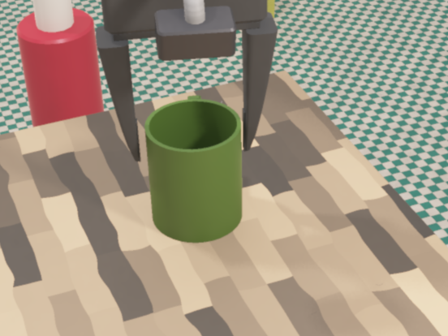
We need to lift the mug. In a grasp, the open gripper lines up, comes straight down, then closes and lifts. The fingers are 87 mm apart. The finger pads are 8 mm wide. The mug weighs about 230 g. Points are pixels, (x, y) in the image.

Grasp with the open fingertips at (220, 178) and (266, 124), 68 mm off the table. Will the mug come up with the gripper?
No
